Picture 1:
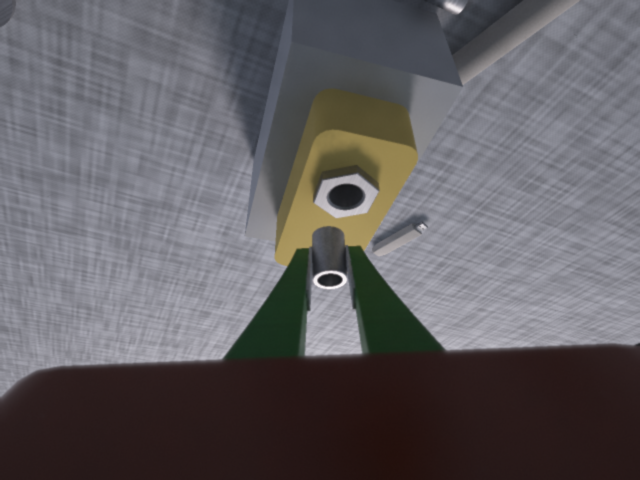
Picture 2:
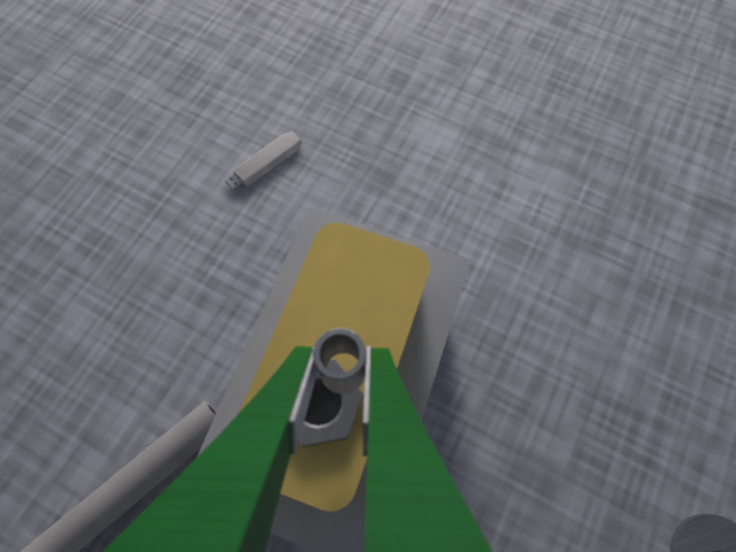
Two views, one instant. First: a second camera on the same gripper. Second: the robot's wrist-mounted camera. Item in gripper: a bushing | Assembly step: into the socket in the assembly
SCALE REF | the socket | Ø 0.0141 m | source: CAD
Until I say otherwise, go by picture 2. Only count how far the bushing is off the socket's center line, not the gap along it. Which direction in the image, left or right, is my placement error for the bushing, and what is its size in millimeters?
Right, 8.0 mm
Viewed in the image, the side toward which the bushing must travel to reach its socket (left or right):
Left
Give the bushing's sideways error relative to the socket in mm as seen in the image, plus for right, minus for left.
+8.0 mm
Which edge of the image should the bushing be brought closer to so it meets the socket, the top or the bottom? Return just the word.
bottom
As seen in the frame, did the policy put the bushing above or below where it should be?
Above
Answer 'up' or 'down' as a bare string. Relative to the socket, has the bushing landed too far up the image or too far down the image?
up
